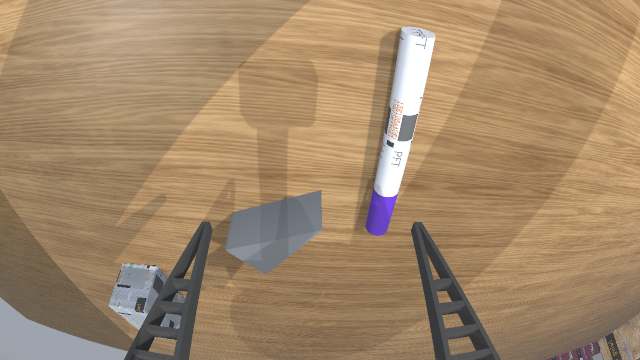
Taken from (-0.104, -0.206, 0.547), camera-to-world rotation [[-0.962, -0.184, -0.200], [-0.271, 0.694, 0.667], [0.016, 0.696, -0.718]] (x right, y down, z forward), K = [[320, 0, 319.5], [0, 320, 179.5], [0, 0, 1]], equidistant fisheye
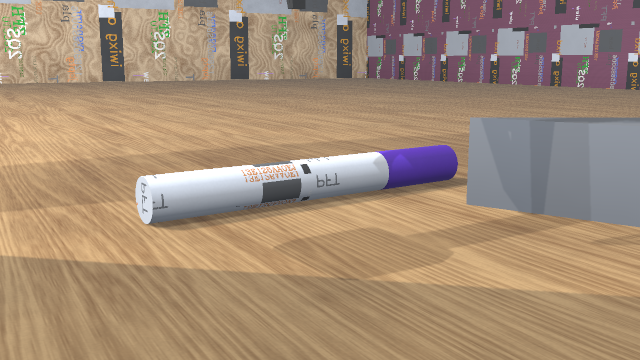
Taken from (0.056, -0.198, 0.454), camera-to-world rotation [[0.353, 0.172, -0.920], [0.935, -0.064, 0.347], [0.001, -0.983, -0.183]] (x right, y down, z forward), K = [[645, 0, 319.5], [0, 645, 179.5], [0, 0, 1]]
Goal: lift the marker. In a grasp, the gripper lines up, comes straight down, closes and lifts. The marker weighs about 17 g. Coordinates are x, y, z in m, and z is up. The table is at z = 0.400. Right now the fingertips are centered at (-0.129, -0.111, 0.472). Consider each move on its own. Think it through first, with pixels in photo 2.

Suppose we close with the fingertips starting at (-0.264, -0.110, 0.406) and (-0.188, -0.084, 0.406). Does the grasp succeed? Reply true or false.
Open fingertips: (259, 154) and (368, 175)
Their height above the table: 0.006 m
Way in: a finger hits the marker at (371, 154).
Answer: false

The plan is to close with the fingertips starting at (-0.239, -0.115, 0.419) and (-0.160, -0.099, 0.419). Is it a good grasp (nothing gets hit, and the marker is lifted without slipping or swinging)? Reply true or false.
Open fingertips: (262, 134) and (363, 154)
Their height above the table: 0.019 m
Way in: clear.
Between the pads: nothing. They close 0.003 m short of it.
Answer: false

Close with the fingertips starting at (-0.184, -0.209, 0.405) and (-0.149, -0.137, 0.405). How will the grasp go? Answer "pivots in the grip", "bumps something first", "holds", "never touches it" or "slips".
Open fingertips: (47, 201) and (274, 206)
Their height above the table: 0.005 m
Way in: clear.
The fingers overlap it by 0.011 m from their tips.
They meet a corner or a slope.
That's too steep for friction to hold.
Answer: slips

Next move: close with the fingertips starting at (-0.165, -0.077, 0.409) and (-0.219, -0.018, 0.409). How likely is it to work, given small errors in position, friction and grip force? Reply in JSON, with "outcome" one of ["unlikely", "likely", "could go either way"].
Open fingertips: (408, 177) and (460, 151)
Their height above the table: 0.009 m
Way in: clear.
The fingers overlap it by 0.008 m from their tips.
They meet a corner or a slope.
That's too steep for friction to hold.
Answer: {"outcome": "unlikely"}

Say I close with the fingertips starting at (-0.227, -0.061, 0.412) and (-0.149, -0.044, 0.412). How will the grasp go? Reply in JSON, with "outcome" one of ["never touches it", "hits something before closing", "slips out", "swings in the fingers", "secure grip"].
Open fingertips: (377, 147) and (504, 171)
Their height above the table: 0.012 m
Way in: a finger hits the triangular solid steel block at (515, 117).
Answer: {"outcome": "hits something before closing"}
